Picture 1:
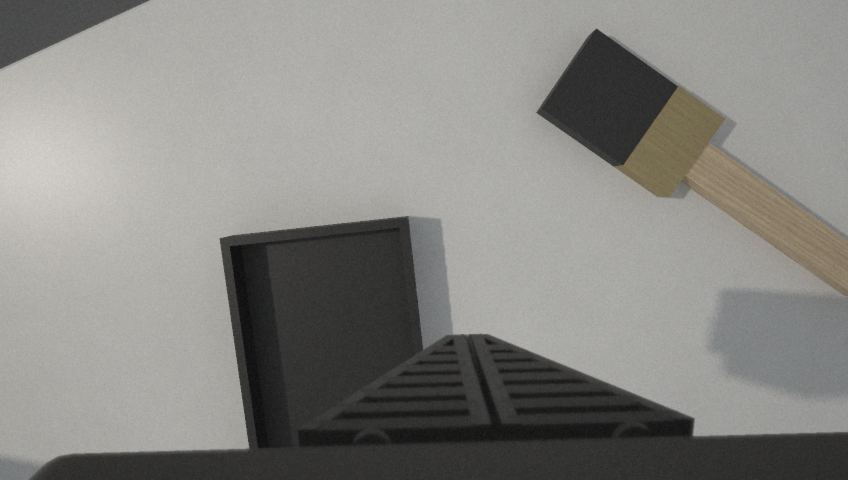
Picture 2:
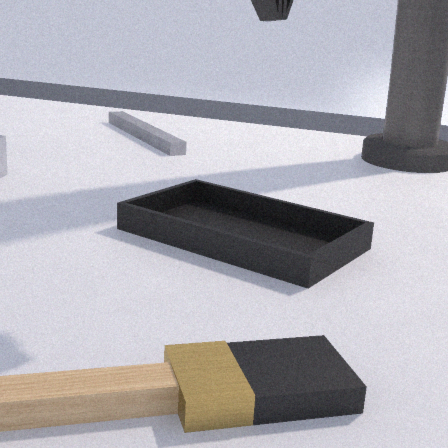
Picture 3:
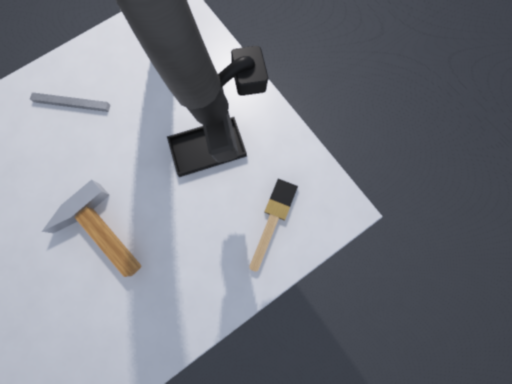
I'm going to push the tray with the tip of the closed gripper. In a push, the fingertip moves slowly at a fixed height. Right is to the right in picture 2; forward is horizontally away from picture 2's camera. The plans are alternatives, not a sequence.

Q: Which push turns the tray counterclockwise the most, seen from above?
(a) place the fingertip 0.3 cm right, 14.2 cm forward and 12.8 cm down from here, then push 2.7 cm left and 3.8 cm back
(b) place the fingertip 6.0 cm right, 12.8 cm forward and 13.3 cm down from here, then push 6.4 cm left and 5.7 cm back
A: (a)
